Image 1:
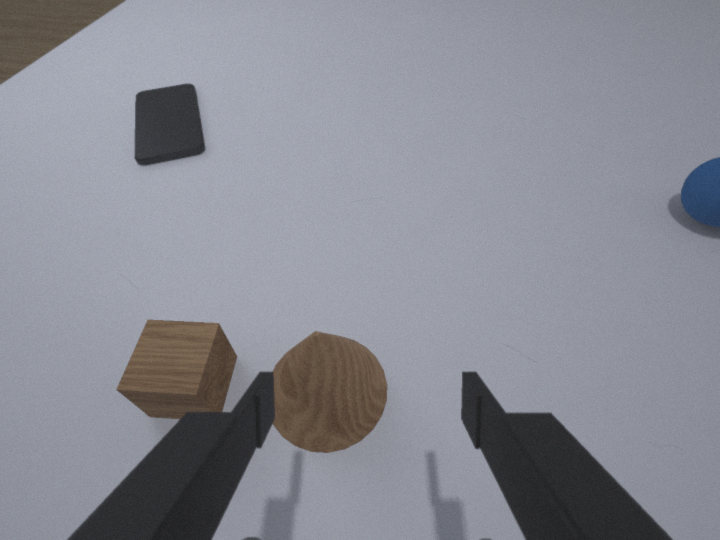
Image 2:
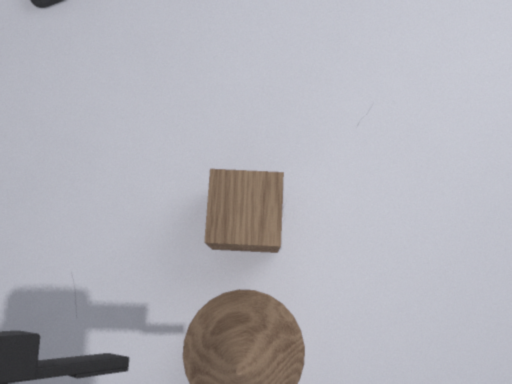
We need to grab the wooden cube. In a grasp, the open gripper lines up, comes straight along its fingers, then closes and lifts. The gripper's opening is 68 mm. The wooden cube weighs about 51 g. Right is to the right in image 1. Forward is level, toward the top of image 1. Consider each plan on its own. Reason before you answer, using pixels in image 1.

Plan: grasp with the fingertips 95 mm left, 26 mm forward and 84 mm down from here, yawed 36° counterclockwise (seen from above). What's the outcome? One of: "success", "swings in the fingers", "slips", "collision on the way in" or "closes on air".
Open fingertips: (138, 445) and (253, 375)
Their height above the table: 26 mm
Way in: clear.
The fingers overlap it by 11 mm from their tips.
They meet a corner or a slope.
That's too steep for friction to hold.
Answer: slips

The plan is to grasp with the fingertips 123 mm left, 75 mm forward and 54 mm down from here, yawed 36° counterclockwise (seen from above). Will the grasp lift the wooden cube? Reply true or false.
Open fingertips: (95, 336) and (210, 279)
Their height above the table: 55 mm
Way in: clear.
Between the pads: nothing. They close 7 mm short of it.
Answer: false

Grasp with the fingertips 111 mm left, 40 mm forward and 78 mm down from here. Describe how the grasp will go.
Open fingertips: (115, 380) and (233, 380)
Their height above the table: 32 mm
Way in: clear.
The fingers overlap it by 18 mm from their tips.
Width at the pads: 44 mm
Once gripped, the pads press on it head-on.
Weight: about 51 g
Center of mass: (183, 371)
The pads can hold that.
Answer: It's held firmly, and lifts cleanly.

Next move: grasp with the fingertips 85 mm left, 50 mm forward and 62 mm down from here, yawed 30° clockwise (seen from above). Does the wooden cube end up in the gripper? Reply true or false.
Open fingertips: (172, 325) and (262, 381)
Their height above the table: 47 mm
Way in: a finger hits the wooden cube at (157, 336).
Answer: false

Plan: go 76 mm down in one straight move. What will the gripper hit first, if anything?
Path of the gripper's tip: (367, 395) to (367, 451)
Height above the table: 110 mm to 33 mm
Nothing is in the way.
Answer: Nothing
